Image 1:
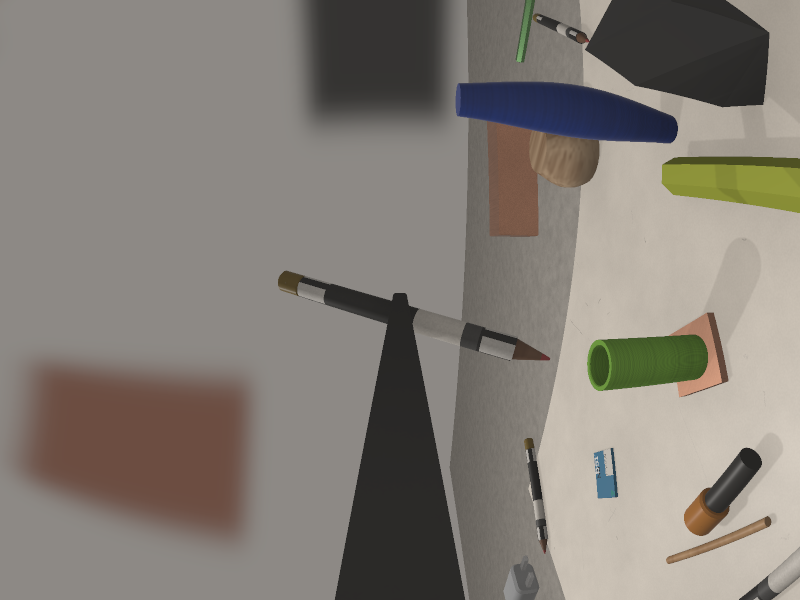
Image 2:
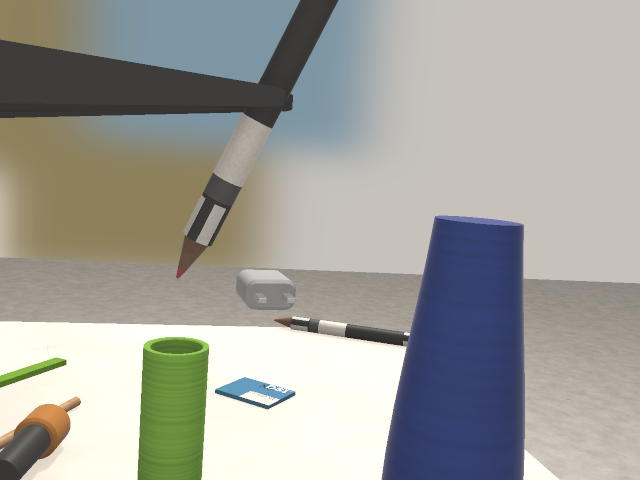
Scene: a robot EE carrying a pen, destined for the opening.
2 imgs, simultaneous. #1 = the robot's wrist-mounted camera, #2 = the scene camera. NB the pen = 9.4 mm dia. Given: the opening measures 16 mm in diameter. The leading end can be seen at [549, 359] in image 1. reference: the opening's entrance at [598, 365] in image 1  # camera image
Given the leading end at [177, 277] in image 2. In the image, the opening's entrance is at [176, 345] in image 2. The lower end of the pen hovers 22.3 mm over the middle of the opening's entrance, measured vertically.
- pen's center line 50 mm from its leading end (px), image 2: [253, 129]
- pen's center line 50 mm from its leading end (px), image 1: [423, 322]
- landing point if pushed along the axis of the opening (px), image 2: [173, 349]
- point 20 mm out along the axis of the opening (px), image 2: [179, 282]
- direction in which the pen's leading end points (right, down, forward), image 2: [-0.47, 0.87, 0.16]
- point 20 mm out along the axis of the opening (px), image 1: [552, 368]

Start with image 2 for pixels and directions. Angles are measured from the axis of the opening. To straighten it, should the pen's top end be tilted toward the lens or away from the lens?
Away from the lens, 8.7 degrees.

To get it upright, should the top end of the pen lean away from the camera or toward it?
away
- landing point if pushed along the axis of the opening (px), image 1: [601, 356]

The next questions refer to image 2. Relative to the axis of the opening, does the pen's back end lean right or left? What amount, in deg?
right, 22.6 degrees

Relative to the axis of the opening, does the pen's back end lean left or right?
right

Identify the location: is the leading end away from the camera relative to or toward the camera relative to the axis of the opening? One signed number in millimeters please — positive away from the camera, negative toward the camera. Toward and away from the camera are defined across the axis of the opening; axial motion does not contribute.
-4

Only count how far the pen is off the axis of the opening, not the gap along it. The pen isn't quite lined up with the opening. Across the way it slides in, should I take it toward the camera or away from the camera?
away

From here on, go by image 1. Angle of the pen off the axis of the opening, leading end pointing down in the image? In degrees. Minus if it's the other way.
18.3

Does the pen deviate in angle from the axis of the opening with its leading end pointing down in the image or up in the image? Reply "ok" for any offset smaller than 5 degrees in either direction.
down
